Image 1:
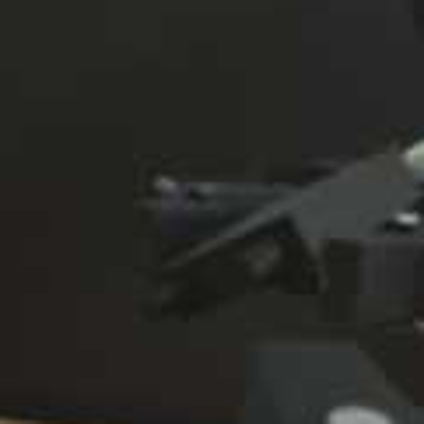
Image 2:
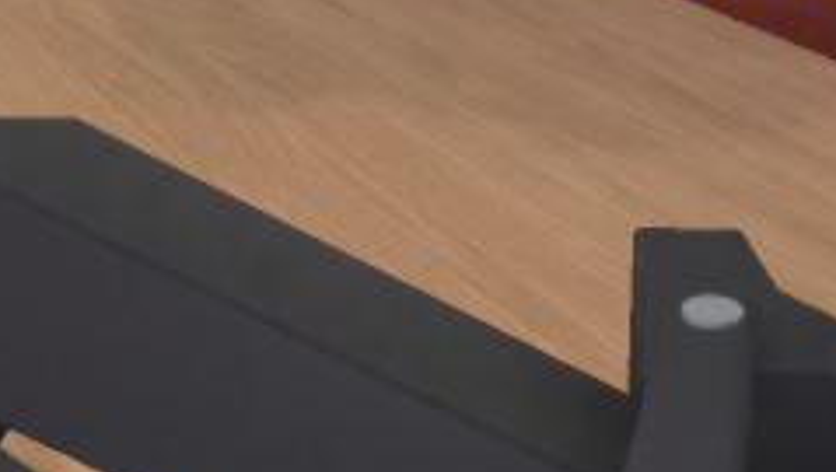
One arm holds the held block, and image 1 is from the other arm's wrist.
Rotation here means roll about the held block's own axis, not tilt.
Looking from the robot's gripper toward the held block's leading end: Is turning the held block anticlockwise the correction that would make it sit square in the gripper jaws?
Yes
